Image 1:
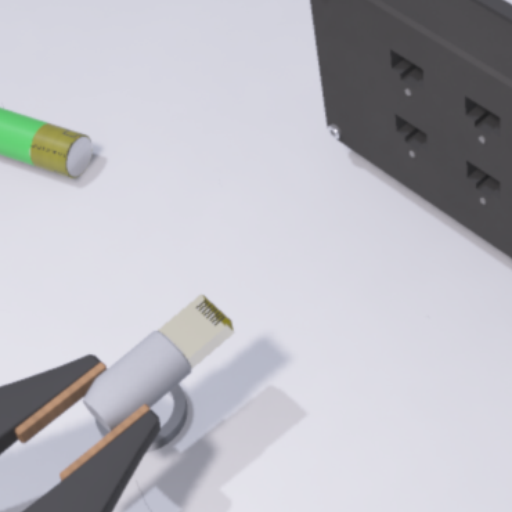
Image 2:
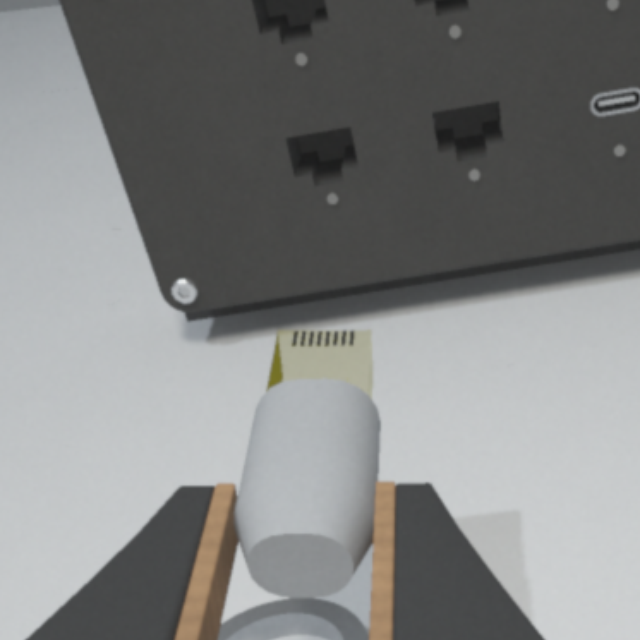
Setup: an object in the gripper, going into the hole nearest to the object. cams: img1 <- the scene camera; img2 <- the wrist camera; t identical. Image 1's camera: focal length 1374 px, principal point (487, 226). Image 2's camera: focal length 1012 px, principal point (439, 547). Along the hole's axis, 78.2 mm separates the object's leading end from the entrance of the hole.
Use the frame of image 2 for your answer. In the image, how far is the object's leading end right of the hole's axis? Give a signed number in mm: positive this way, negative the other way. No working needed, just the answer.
+5.8
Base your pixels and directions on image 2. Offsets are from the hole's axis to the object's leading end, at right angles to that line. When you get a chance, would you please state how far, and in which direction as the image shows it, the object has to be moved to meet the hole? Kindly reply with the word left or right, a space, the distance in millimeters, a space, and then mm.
left 5.8 mm
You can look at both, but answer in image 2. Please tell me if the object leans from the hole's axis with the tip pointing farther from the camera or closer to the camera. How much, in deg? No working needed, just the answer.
Closer, 4°
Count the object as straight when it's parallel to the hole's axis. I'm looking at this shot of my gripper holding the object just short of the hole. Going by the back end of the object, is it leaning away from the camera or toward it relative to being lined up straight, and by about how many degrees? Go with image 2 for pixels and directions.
Away from the camera, 4°
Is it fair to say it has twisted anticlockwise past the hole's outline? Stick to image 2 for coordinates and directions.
No
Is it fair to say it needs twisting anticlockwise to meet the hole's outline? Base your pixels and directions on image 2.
Yes
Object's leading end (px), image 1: (218, 312)
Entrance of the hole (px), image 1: (411, 132)
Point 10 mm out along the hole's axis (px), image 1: (387, 152)
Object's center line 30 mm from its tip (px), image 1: (127, 389)
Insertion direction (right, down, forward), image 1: [0.66, -0.58, 0.48]
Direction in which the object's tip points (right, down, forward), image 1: [0.67, -0.61, 0.42]
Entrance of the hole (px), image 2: (322, 152)
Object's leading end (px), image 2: (326, 352)
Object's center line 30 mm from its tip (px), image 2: (308, 502)
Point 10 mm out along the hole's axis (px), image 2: (318, 169)
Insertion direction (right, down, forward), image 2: [-0.02, -0.61, 0.79]
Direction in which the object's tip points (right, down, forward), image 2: [-0.02, -0.67, 0.74]
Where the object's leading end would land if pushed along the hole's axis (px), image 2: (352, 159)
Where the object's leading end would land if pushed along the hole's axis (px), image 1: (425, 147)
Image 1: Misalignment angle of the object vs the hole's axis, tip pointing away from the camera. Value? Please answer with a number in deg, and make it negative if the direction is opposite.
-4
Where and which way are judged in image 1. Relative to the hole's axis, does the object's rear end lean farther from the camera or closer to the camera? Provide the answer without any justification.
Farther
